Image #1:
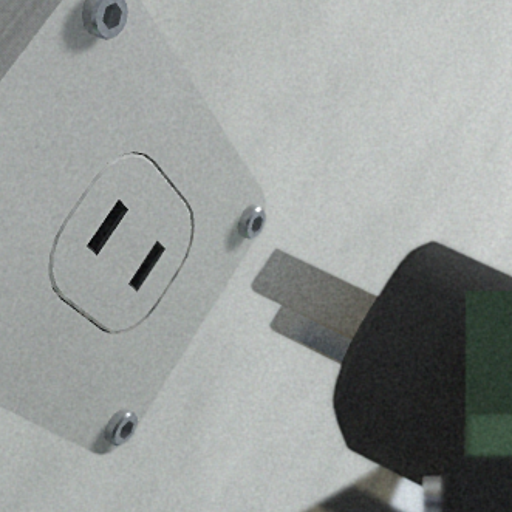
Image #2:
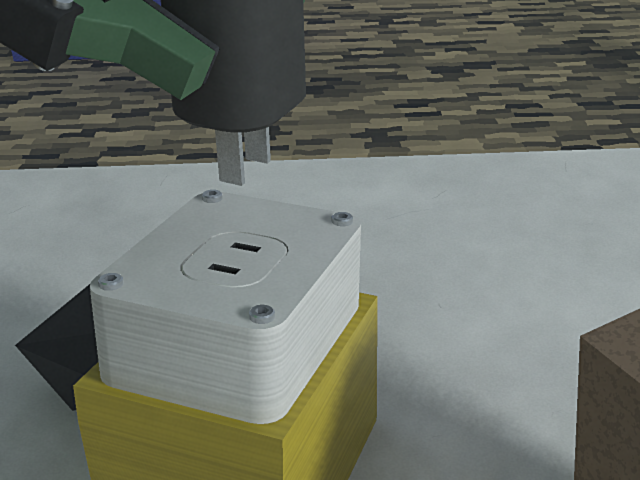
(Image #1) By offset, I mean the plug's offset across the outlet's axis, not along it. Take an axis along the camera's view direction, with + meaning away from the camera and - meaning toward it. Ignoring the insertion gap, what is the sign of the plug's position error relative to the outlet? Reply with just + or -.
-
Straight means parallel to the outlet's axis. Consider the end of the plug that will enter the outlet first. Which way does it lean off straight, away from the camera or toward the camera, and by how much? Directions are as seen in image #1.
Toward the camera, 5°
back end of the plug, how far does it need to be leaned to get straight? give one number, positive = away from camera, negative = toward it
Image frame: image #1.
-5°
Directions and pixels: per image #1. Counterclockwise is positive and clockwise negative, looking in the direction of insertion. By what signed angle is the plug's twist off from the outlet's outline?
-5°
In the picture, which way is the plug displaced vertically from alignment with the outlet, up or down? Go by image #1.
Up
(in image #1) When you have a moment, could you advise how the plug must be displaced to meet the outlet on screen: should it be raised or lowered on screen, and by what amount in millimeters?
Lowered, 3 mm
